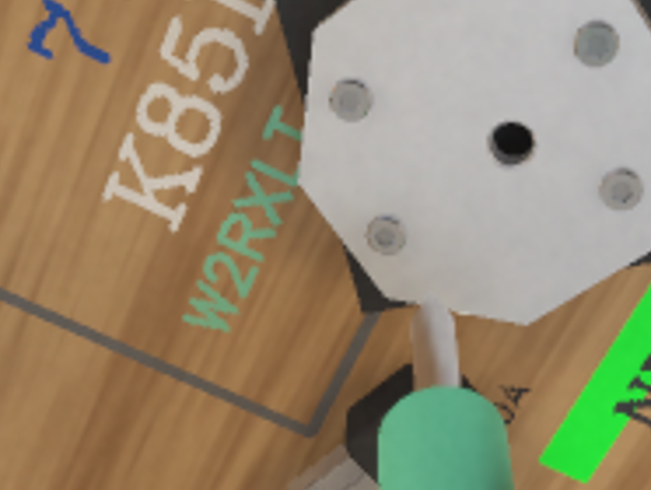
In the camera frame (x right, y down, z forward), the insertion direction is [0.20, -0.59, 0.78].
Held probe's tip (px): x=430, y=294

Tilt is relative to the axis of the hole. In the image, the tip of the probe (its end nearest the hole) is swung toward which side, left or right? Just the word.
left

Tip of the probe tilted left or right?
Left

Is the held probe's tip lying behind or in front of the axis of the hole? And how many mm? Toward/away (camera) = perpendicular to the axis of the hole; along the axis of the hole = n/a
2.5 mm behind

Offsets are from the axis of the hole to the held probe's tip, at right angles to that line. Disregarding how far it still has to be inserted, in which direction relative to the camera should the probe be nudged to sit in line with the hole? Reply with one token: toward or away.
toward
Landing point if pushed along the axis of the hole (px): x=478, y=155
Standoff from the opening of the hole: 42.3 mm
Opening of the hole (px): x=511, y=145
